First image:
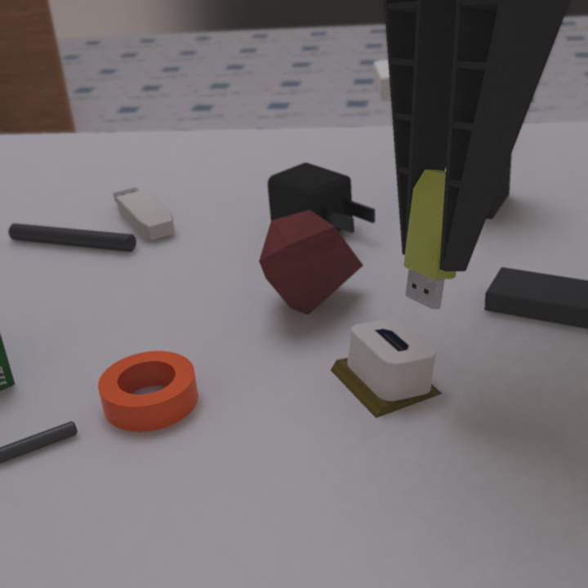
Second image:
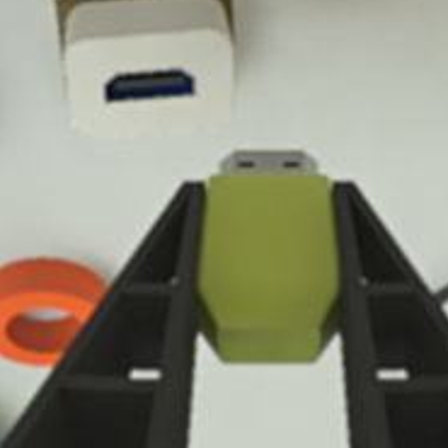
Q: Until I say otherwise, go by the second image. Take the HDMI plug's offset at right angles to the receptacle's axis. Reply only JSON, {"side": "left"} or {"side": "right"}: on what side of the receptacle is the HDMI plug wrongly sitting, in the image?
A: {"side": "right"}
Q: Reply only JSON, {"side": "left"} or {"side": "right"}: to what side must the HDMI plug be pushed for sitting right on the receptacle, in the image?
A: {"side": "left"}
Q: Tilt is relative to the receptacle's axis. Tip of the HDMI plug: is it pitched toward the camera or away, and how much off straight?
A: Away, 8°
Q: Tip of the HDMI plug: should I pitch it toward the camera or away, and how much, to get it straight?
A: Toward, 8°
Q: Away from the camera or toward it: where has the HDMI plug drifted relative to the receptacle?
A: Away from it
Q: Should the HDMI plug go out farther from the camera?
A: No
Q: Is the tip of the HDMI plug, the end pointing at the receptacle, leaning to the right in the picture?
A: Yes
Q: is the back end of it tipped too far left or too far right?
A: left
